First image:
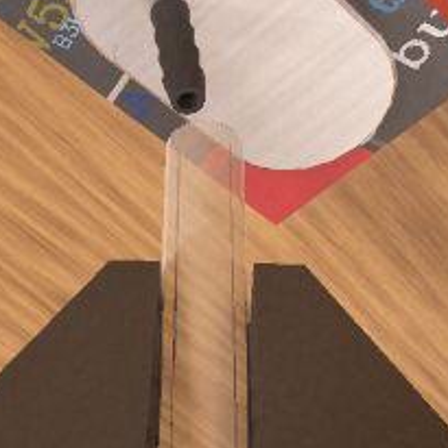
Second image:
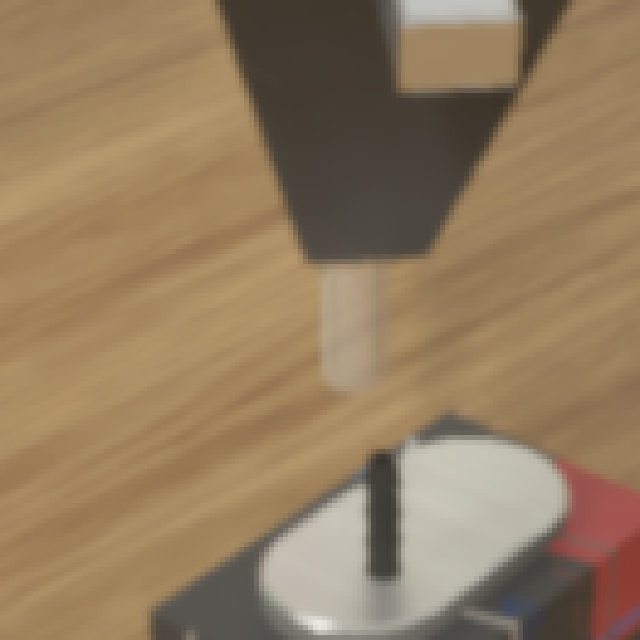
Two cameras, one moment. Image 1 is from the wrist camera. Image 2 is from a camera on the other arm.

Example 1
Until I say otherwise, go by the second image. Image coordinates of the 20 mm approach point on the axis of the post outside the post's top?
(381, 295)

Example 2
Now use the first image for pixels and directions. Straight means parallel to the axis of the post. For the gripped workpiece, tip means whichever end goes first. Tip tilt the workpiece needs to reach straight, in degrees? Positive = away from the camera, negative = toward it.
-2°

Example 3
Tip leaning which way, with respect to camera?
Away from the camera.

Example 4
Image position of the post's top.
(188, 101)

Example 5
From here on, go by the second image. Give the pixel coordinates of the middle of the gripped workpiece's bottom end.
(355, 375)

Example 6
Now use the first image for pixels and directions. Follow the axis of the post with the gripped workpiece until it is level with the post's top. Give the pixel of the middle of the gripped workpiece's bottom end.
(189, 77)

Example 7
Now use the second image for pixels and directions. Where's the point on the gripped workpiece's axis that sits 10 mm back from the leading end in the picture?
(355, 299)

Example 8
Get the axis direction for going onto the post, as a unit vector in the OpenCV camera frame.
[0.01, 0.84, 0.54]

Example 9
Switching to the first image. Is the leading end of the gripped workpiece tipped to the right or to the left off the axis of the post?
Right

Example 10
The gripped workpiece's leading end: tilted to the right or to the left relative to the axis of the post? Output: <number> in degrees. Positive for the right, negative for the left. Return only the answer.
8

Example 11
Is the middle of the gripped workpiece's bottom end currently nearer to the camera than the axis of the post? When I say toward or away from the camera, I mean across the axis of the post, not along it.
Yes

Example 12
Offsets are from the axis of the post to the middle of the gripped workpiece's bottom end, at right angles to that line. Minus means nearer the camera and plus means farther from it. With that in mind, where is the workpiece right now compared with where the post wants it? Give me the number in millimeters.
-2.7 mm

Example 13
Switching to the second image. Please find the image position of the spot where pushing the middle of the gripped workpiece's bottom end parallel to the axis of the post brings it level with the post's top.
(356, 459)

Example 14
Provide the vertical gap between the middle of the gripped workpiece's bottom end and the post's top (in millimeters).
10.6 mm

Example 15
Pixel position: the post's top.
(382, 457)

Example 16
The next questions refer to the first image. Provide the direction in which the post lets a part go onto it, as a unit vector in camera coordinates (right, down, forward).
[-0.13, -0.72, 0.68]

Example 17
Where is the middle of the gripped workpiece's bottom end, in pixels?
(204, 148)

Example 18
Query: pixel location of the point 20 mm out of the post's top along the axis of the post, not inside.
(218, 244)
